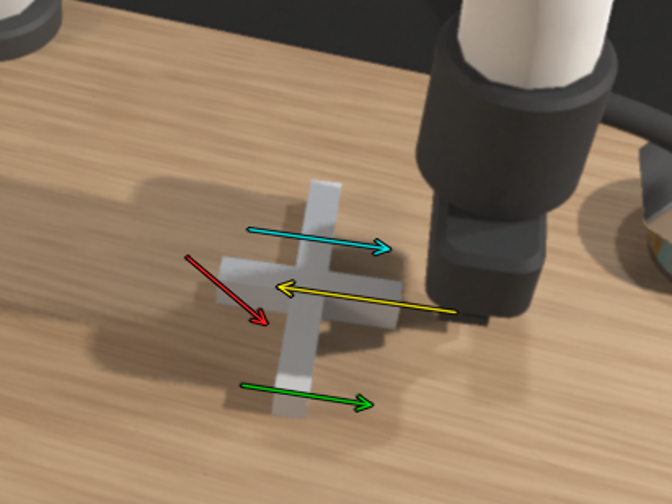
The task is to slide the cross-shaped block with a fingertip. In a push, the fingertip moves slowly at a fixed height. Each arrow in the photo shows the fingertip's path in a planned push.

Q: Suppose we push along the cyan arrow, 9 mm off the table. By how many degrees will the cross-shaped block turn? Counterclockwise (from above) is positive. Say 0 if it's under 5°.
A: -40
